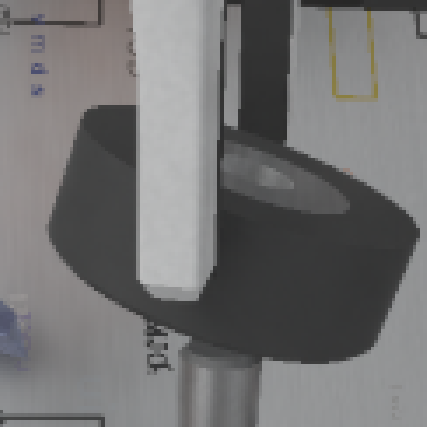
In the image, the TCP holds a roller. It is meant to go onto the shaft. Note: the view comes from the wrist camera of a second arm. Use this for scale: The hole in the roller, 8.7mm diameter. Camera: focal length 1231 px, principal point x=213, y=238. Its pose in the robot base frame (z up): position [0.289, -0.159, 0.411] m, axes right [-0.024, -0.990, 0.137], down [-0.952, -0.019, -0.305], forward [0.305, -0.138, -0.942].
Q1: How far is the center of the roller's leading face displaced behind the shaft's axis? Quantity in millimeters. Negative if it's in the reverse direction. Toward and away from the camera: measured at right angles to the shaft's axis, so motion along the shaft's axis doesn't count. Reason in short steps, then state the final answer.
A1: Leading end at x=212, y=281, shaft at x=221, y=347
Gap along the axis ≈ 6.4 mm
Pushed straight on, it lands at x=209, y=342
Its miss has a component of 3.7 px away from the viewer
Scale that way ≈ 3.39 px/mm
Offset = 3.7 / 3.39 = 1.1 mm
Answer: +1.1
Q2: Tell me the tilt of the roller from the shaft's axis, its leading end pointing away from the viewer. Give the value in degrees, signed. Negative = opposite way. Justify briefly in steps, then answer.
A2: If it were straight, the roller would be seen about 73° from end-on
It's seen about 71° from end-on
Its back end leans 73 - 71 = 2° toward the viewer, so its leading end points away from the viewer
Answer: +2
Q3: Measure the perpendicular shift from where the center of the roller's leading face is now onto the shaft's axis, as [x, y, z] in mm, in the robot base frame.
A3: [-0.7, -1.1, 1.0]
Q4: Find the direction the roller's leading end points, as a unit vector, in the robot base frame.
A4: [-0.76, 0.26, -0.59]
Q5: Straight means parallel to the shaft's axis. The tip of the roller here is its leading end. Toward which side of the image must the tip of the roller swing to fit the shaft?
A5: Right
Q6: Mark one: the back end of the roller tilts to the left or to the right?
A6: right
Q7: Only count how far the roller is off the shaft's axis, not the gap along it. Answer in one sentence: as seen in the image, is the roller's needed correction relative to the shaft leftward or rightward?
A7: Its needed correction is rightward.
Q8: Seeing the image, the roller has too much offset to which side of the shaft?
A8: The left
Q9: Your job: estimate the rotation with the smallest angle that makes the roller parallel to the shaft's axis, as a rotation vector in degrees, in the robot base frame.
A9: [-8, 5, 13]
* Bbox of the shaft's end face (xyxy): [187, 335, 254, 359]
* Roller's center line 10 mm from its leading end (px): x=245, y=190
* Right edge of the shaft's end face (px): x=255, y=349
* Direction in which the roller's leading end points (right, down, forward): [-0.32, 0.90, 0.29]
